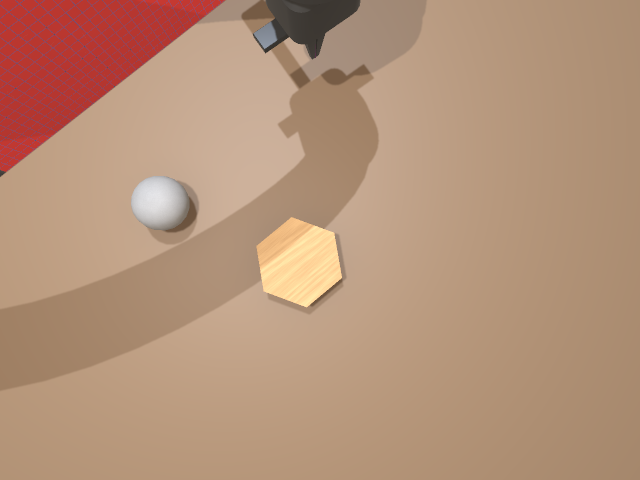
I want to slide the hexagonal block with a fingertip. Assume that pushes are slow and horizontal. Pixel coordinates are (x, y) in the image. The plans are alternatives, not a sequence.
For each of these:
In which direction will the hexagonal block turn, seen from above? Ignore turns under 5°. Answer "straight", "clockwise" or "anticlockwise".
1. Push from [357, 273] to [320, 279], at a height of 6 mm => clockwise
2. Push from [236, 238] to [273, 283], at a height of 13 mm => anticlockwise
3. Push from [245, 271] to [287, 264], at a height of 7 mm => straight
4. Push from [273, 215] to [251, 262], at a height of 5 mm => anticlockwise
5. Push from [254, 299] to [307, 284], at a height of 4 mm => anticlockwise
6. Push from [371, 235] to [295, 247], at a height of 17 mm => anticlockwise
